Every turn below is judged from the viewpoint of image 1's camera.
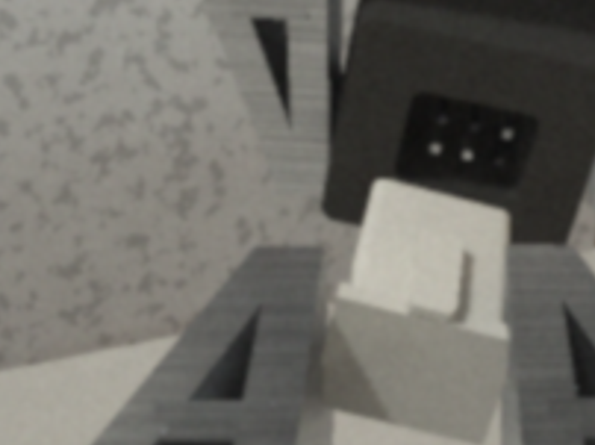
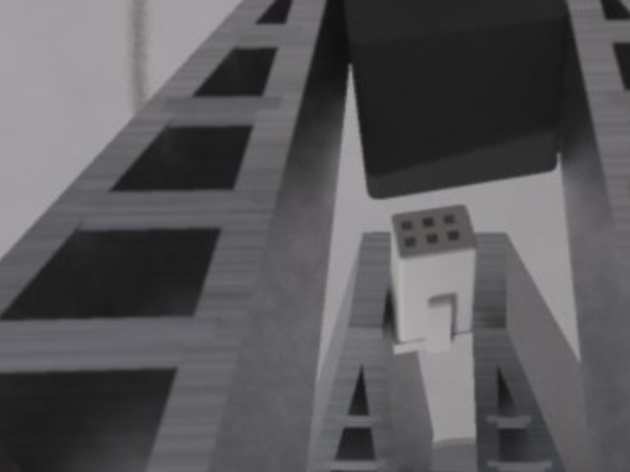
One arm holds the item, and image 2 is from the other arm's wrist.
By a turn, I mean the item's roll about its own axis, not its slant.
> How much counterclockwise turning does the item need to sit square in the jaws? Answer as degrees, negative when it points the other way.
15

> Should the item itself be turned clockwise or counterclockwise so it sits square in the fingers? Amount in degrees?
Counterclockwise, 15 deg
